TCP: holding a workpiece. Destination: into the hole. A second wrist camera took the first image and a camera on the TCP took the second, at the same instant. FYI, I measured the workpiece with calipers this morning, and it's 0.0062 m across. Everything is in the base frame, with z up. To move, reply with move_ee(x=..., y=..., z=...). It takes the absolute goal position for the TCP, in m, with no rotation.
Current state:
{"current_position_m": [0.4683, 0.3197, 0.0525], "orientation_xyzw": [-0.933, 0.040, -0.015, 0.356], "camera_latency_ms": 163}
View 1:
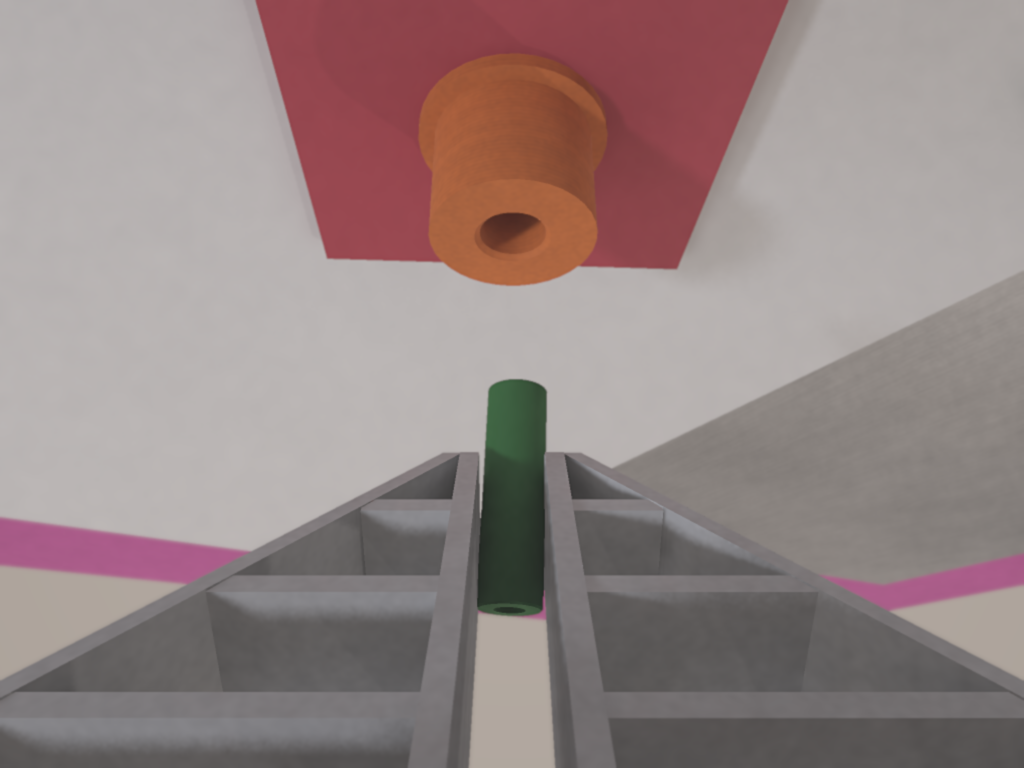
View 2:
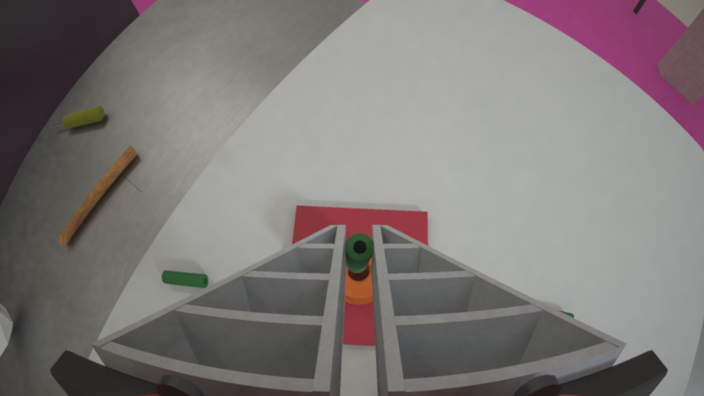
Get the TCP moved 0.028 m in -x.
move_ee(x=0.4403, y=0.3197, z=0.0525)
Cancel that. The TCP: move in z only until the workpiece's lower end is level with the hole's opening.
move_ee(x=0.4683, y=0.3197, z=0.0320)
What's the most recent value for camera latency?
163 ms
